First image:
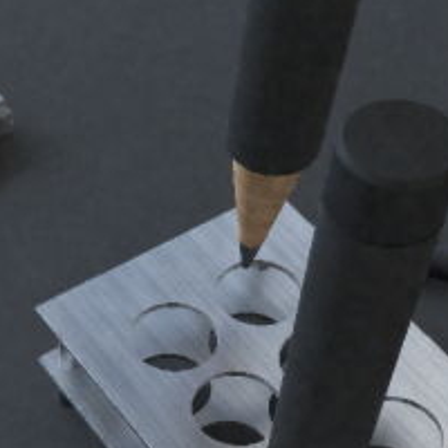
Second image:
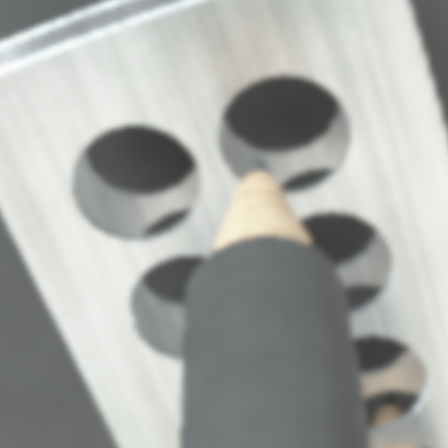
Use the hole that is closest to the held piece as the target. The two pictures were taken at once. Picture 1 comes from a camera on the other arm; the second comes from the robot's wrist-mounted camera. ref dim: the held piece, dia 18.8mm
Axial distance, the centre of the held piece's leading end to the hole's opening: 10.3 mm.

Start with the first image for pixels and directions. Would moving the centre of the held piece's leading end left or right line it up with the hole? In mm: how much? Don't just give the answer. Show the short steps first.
Leading end at [245, 265], hole at [258, 292]
Gap along the axis ≈ 10.3 mm
Pushed straight in, it lands at [240, 296]
Its miss has a component of 17.1 px left
Scale that way ≈ 4.4 px/mm
Offset = 17.1 / 4.4 = 3.9 mm
Final answer: right, 3.9 mm
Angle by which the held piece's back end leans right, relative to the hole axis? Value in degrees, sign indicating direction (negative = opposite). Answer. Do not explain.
2
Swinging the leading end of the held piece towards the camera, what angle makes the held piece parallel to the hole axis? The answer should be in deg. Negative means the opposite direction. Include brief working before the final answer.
If it were straight, the held piece would be seen about 43° from end-on
It's seen about 39° from end-on
Its back end leans 43 - 39 = 4° towards the camera, so its leading end points away from the camera
Final answer: 4
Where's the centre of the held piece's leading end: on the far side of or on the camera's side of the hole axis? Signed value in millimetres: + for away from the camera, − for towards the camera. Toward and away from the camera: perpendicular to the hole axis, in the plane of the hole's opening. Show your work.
The first image: leading end at [245, 265], hole at [258, 292]
The second image: leading end at [257, 160], hole at [284, 136]
Let g be the gap along the axis, d the offset away from the first image's camera, and s the offset to the right in the first image
s ≈ -3.9 mm
In the first image it looks 5.4 mm out along the axis: 0.67 g + 0.75 d + 0.01 s = 5.4
In the second image it looks 3.1 mm out along the axis: 0.34 g - 0.79 d + 0.51 s = 3.1
Solving: g = 10.3 mm, d = -2.0 mm
Final answer: -2.0
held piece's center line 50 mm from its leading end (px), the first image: [281, 98]
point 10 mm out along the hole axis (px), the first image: [263, 262]
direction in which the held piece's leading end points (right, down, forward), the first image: [0.02, 0.48, 0.88]
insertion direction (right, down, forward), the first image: [0.05, 0.54, 0.84]
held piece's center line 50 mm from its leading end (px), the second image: [269, 356]
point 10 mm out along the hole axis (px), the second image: [287, 159]
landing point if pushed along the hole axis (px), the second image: [255, 136]
